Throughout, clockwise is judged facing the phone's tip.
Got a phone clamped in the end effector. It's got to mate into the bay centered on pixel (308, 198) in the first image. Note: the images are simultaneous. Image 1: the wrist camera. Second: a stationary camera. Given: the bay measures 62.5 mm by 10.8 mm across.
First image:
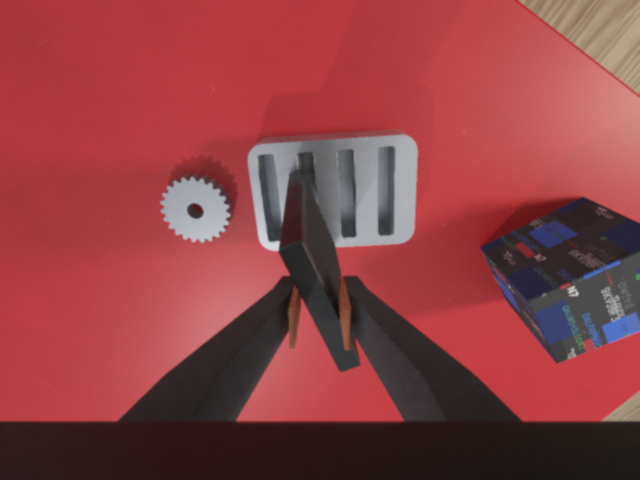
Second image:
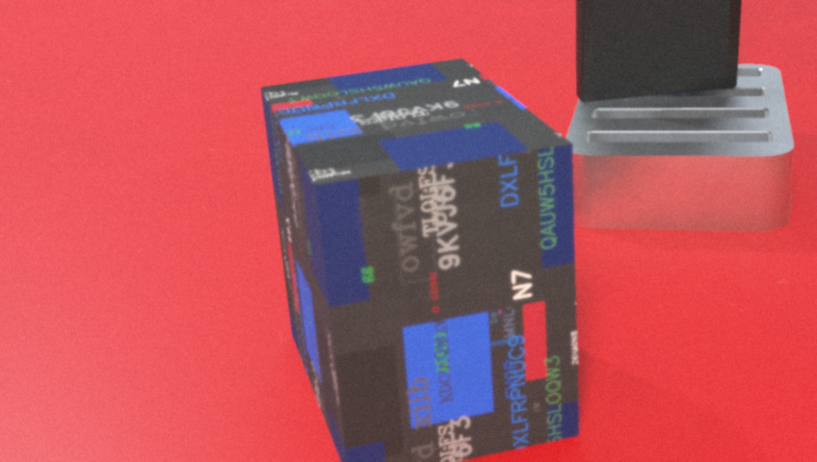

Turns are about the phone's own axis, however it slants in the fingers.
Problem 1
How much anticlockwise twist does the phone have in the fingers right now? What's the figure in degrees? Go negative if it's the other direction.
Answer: -22.6

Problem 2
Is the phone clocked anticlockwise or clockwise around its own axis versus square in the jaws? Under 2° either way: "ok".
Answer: clockwise

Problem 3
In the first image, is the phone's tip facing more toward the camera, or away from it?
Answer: away

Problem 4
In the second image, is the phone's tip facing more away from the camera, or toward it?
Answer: away
